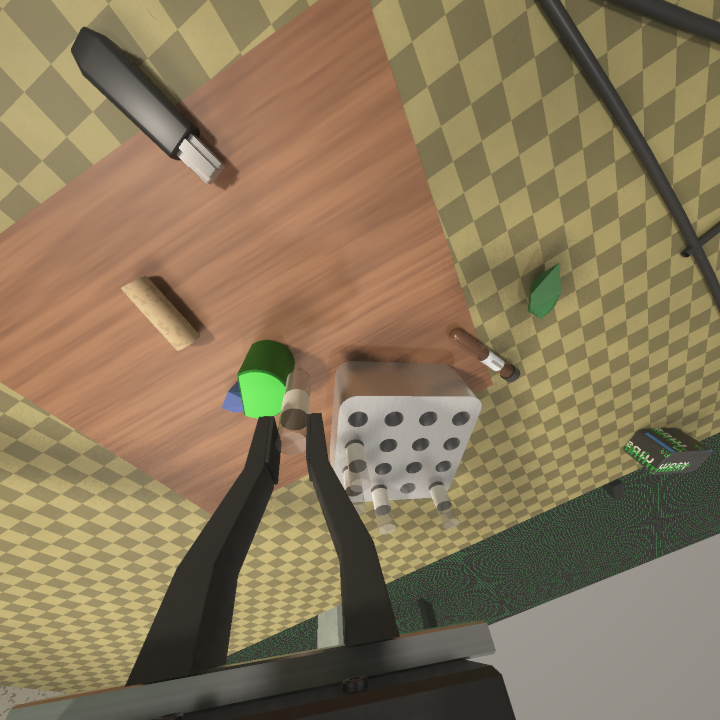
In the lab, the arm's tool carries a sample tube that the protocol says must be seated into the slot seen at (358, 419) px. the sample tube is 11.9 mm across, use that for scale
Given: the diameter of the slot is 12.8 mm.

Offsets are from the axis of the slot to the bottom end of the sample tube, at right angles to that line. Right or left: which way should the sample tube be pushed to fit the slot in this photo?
It should be pushed to the right.
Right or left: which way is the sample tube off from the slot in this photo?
It's off to the left.
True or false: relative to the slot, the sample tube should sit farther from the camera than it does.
True
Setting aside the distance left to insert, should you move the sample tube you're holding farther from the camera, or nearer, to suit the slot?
Farther
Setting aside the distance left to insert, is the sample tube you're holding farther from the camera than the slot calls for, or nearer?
Nearer
